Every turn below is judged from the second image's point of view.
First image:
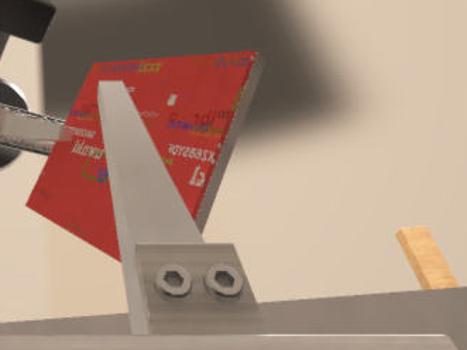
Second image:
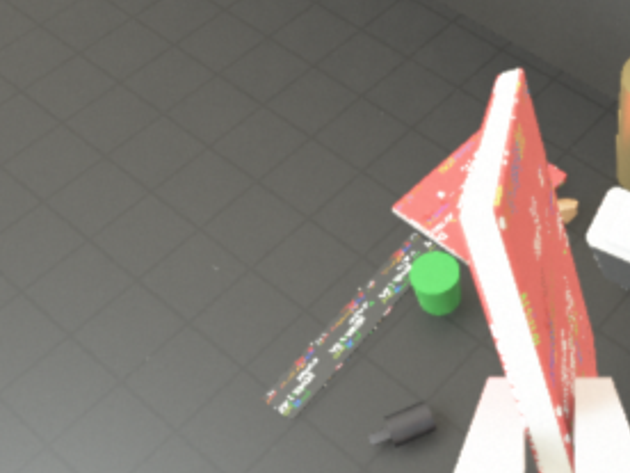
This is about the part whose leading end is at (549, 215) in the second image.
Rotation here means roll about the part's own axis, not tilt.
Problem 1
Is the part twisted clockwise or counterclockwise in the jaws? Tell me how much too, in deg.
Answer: 14° counterclockwise
